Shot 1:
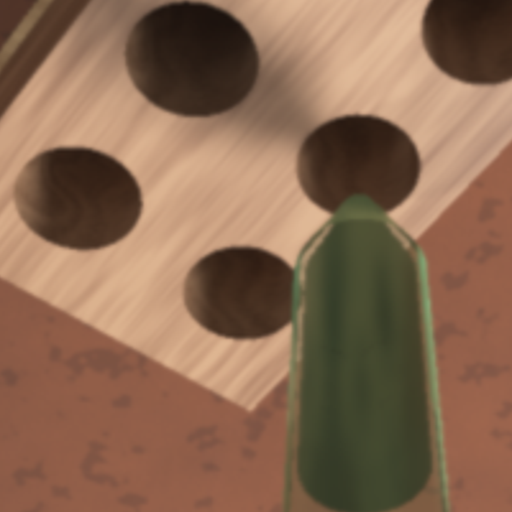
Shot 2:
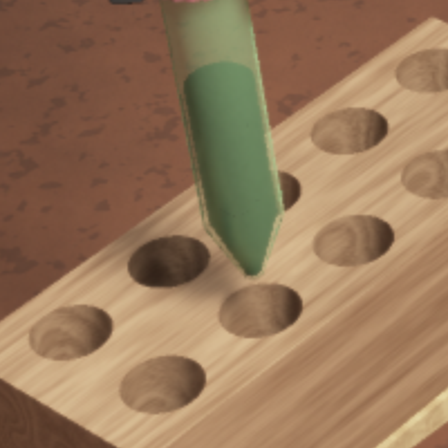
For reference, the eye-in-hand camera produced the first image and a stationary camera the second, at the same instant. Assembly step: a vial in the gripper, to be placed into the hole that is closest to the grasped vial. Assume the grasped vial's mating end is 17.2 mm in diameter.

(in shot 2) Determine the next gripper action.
It's lined up and straight, so guide it straight in.
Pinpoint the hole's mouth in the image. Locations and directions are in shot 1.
(358, 167)
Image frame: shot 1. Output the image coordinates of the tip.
(359, 207)
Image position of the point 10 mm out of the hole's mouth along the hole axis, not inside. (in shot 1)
(359, 205)
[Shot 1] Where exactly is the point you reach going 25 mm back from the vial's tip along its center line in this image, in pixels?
(361, 318)
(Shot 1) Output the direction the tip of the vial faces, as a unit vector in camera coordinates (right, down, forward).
[-0.09, -0.51, 0.86]
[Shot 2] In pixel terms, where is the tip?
(253, 273)
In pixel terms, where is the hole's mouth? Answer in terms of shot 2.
(260, 310)
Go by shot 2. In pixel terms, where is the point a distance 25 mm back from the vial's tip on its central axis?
(236, 181)
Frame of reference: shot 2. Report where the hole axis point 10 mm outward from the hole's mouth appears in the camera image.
(254, 274)
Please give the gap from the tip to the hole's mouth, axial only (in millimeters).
10.4 mm
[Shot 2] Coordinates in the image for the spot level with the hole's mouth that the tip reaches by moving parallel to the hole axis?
(260, 310)
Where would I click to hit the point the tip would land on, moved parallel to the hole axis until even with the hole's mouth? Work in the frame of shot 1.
(358, 168)
